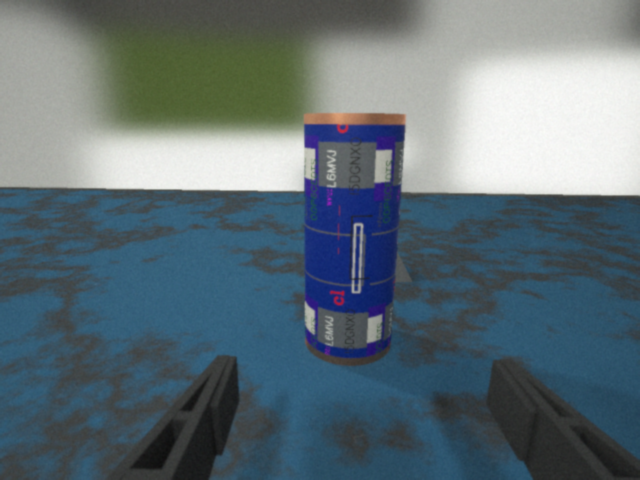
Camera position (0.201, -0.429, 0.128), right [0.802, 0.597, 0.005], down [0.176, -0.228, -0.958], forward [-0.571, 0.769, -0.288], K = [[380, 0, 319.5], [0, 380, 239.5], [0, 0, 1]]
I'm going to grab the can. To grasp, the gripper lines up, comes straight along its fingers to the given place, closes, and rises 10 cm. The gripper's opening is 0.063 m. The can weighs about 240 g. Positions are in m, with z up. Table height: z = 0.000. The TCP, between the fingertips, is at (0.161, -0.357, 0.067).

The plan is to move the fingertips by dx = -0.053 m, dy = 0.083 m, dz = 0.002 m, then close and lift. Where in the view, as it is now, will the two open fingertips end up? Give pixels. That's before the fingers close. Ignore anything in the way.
(293, 249) and (419, 250)

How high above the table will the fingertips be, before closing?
0.069 m

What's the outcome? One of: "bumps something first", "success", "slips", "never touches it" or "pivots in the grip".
never touches it

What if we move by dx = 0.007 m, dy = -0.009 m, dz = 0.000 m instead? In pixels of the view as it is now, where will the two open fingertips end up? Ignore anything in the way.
(229, 411) and (513, 416)

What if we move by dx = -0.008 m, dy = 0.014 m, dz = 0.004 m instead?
(255, 331) and (473, 333)

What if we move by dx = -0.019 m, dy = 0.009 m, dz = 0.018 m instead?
(212, 282) and (433, 284)
